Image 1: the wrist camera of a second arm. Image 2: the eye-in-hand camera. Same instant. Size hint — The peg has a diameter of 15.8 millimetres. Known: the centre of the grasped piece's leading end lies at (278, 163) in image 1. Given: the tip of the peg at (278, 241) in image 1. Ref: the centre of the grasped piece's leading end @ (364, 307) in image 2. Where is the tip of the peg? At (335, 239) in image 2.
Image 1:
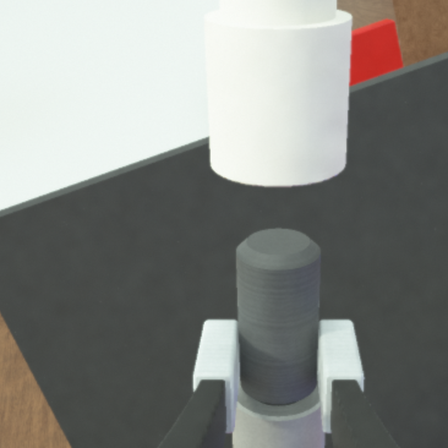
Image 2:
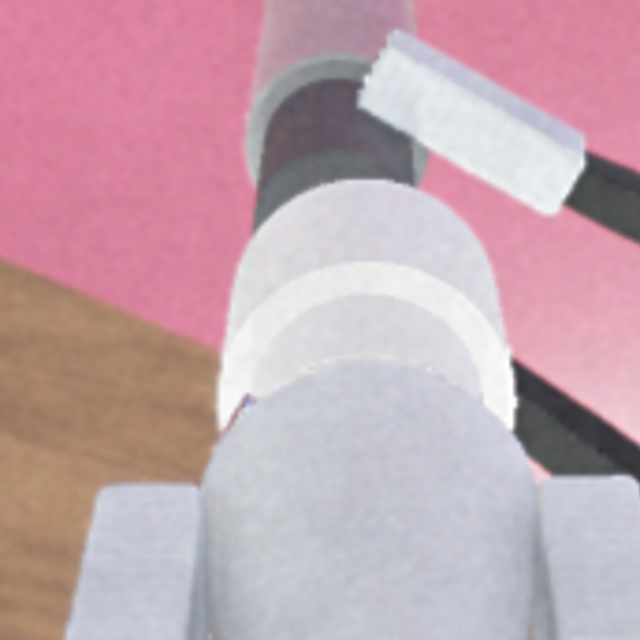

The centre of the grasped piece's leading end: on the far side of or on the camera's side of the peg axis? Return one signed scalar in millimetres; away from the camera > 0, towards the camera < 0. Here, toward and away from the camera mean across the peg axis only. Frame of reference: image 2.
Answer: 1.4
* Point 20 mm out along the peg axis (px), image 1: (278, 135)
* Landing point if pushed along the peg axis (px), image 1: (278, 248)
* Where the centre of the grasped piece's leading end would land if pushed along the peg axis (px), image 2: (363, 253)
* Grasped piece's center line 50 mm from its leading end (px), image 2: (370, 542)
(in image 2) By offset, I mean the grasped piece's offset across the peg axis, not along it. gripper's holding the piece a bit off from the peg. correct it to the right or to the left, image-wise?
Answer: to the left
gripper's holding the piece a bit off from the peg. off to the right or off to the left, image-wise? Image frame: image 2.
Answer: to the right
